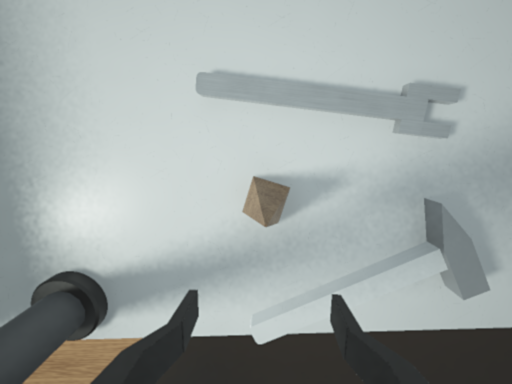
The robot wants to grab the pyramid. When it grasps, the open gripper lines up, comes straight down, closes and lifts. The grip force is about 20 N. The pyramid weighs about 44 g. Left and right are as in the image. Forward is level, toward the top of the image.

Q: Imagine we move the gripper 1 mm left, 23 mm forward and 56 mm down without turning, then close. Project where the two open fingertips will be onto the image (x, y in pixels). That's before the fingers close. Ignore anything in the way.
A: (214, 236) and (313, 238)

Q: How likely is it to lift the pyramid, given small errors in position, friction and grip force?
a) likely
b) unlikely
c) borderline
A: b
